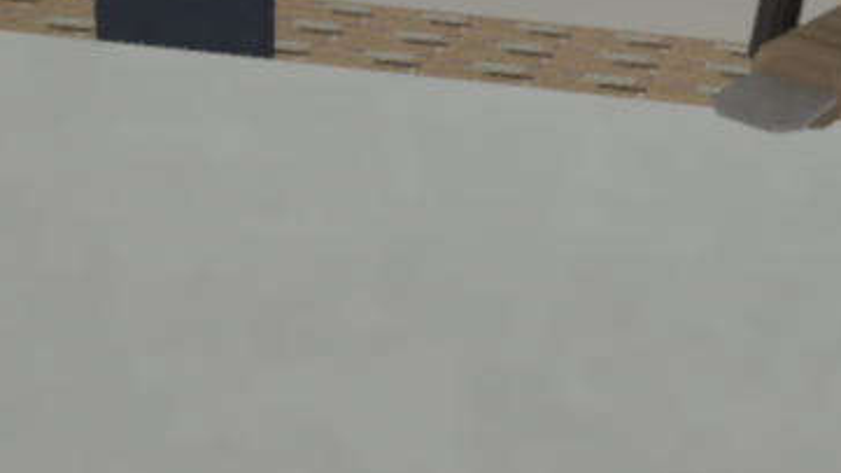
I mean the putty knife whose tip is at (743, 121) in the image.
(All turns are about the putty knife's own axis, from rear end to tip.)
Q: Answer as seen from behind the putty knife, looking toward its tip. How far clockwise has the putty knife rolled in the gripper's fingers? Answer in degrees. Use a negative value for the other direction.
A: -6
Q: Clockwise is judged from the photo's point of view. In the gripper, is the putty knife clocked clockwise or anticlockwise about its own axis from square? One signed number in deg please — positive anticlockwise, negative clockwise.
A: -6
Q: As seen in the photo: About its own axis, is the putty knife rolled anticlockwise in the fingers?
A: no
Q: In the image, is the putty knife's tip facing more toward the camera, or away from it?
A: toward
